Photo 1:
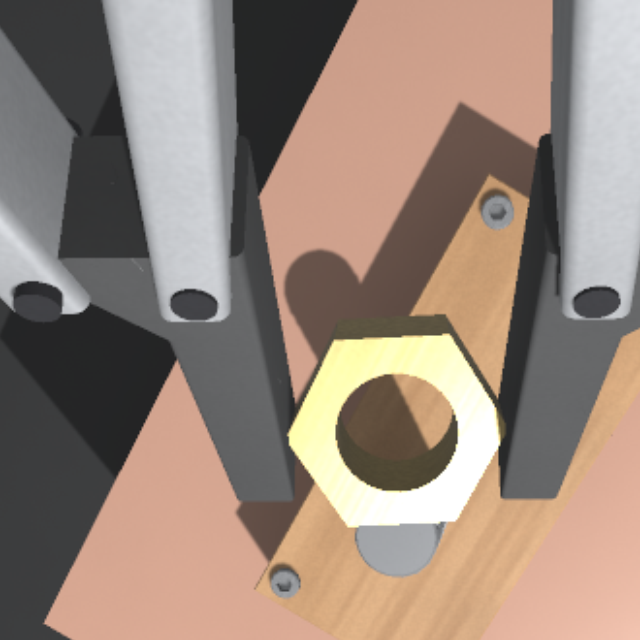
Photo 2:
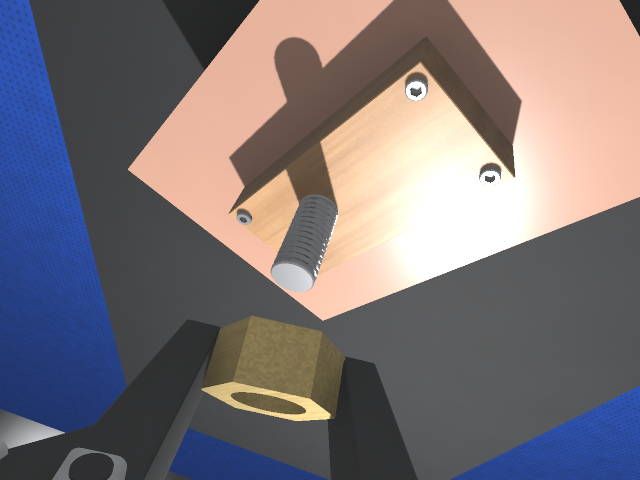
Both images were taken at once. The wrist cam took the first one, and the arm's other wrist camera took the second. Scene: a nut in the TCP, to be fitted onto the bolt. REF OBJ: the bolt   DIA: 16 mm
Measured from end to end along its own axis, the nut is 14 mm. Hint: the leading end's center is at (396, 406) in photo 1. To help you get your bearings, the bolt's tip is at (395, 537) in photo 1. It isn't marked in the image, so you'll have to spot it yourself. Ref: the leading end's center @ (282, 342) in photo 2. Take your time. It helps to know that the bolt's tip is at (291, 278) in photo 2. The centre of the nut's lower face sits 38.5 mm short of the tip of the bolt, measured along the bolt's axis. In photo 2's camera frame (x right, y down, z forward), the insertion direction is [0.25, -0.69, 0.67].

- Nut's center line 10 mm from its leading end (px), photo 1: (396, 426)
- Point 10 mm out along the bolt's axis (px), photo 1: (389, 549)
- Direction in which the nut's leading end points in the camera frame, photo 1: [-0.01, -0.42, 0.91]
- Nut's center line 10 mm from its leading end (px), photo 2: (272, 386)
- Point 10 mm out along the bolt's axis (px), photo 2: (282, 301)
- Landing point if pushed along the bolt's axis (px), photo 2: (324, 228)
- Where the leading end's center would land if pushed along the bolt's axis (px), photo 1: (422, 384)
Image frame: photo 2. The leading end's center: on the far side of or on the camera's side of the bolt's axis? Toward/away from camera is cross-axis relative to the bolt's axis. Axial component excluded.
Camera's side
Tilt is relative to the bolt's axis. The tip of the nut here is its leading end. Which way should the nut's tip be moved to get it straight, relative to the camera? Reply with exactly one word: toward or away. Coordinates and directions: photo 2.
away
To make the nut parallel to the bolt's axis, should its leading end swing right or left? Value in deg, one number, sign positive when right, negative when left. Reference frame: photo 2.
7
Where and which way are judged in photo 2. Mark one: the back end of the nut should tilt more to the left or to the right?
left
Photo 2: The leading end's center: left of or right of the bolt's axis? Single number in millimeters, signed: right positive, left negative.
3.9
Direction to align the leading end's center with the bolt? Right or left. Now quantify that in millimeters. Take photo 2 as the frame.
Left, 3.9 mm
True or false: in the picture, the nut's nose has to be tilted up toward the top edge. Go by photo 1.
False
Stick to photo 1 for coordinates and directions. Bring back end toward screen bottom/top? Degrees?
Toward screen top, 10°
